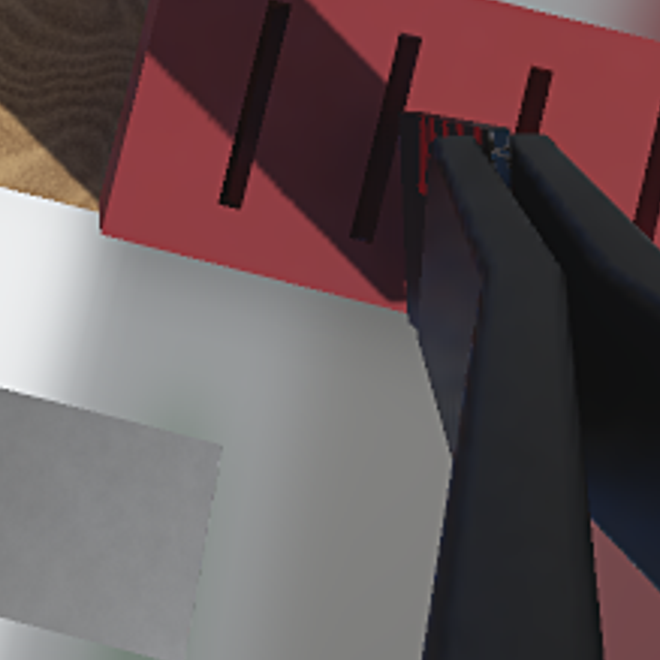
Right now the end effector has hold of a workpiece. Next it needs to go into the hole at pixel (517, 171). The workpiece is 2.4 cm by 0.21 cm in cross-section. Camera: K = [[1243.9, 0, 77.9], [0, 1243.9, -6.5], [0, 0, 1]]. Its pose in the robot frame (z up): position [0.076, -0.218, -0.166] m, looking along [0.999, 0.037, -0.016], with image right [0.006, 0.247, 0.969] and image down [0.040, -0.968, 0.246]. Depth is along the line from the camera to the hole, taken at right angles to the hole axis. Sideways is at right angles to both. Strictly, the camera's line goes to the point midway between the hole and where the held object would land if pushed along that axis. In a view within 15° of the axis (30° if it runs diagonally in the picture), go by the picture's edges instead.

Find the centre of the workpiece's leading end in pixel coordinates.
(411, 216)
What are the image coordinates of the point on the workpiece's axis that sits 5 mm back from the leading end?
(423, 222)
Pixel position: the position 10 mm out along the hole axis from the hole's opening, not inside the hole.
(549, 180)
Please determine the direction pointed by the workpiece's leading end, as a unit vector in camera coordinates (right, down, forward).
[0.01, 0.05, 1.00]
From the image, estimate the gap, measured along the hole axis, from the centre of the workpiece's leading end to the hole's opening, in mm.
1.2
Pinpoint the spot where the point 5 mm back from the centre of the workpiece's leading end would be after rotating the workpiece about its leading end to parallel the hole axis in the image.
(423, 222)
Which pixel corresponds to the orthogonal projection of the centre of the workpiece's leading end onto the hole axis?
(521, 172)
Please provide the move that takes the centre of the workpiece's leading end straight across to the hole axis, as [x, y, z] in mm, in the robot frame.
[0.0, 8.0, 11.0]
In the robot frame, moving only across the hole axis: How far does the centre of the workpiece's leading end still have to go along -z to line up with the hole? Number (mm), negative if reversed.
-11.0
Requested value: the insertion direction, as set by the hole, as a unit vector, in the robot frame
[1.00, 0.00, 0.00]
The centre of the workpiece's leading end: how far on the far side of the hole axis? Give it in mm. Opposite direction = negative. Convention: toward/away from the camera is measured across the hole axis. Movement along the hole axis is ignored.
-9.9
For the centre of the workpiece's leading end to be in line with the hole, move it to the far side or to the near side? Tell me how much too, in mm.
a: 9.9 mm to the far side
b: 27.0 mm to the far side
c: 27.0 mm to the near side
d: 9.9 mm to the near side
a
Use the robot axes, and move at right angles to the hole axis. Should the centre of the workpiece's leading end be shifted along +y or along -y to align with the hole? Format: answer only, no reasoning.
+y
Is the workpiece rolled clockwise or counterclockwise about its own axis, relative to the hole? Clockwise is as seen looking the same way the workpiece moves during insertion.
counterclockwise
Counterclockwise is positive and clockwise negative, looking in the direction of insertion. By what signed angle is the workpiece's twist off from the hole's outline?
+16°
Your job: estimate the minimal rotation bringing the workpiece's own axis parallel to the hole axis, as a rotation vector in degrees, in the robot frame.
[0, 0, 0]
